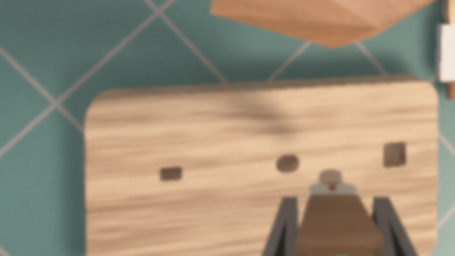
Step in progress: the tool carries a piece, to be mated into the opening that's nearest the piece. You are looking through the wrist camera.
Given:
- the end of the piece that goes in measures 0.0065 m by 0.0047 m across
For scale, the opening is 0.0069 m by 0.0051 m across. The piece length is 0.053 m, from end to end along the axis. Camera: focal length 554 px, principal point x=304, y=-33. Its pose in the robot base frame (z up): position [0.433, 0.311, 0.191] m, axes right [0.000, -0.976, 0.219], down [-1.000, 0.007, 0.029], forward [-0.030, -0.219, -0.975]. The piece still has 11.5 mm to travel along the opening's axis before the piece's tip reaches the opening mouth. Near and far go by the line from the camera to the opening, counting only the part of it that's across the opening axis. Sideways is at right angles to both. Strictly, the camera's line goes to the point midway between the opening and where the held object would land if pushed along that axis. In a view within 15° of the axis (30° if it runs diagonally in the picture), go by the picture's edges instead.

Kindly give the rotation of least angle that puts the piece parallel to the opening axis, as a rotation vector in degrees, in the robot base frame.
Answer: [13, 0, 0]
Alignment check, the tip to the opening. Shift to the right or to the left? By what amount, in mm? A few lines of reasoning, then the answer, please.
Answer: Tip at x=330, y=177, opening at x=287, y=163
Gap along the axis ≈ 11.5 mm
Pushed straight in, it lands at x=319, y=161
Its miss has a component of 28.7 px to the right
Scale that way ≈ 3.58 px/mm
Offset = 28.7 / 3.58 = 8.0 mm
Final answer: Left, 8.0 mm
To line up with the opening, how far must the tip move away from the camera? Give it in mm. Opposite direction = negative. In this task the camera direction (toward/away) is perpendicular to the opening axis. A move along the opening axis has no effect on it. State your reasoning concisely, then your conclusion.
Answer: Tip at x=330, y=177, opening at x=287, y=163
Gap along the axis ≈ 11.5 mm
Pushed straight in, it lands at x=319, y=161
Its miss has a component of 15.7 px further from the camera
Scale that way ≈ 3.35 px/mm
Offset = 15.7 / 3.35 = 4.7 mm
Final answer: -4.7
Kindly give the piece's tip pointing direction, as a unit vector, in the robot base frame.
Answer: [0.00, -0.22, -0.98]
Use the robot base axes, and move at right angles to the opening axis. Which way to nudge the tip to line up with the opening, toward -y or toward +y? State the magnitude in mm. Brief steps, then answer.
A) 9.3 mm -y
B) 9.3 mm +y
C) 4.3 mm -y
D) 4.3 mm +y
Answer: Move to the right ≈ -8.0 mm, along [0.49, -0.87, 0.00]
Move further from the camera ≈ -4.7 mm, along [-0.87, -0.49, 0.00]
y: -8.0 × -0.87 + -4.7 × -0.49 = 9.3 mm
Final answer: B
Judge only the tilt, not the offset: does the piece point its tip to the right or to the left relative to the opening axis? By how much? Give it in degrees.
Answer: Right, 11°
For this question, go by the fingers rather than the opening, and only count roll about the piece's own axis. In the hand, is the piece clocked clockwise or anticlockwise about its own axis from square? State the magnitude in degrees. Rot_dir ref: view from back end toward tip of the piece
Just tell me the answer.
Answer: 0°
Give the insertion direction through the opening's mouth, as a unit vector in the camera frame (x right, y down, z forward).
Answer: [-0.22, -0.03, 0.98]
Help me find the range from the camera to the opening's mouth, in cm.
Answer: 16.6 cm
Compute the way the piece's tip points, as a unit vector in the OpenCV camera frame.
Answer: [0.00, -0.03, 1.00]
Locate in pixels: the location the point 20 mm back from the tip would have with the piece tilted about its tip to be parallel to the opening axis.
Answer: x=353, y=212
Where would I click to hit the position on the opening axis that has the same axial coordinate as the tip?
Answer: x=296, y=180
